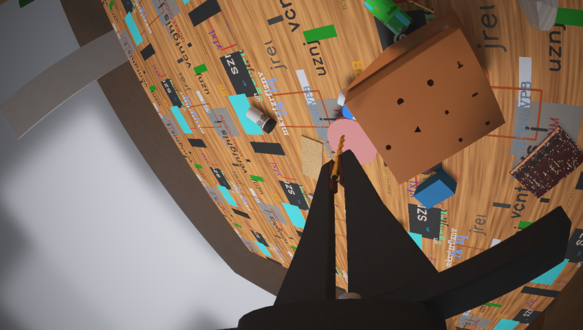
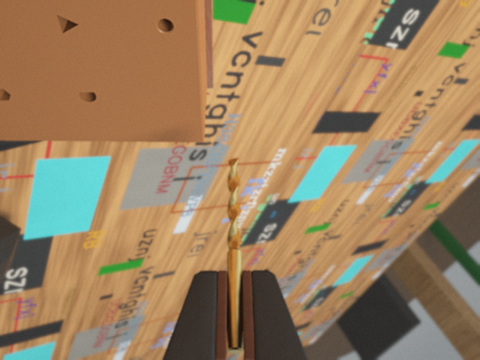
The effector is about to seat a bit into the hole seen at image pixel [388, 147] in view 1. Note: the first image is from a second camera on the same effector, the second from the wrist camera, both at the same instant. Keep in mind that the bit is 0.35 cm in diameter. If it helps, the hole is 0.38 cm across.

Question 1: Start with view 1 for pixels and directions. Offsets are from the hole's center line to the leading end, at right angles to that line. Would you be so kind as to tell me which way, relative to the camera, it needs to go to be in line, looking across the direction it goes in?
Away from the camera
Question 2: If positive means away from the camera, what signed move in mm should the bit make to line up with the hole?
+15.9 mm
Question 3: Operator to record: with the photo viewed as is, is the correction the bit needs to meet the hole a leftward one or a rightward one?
Rightward
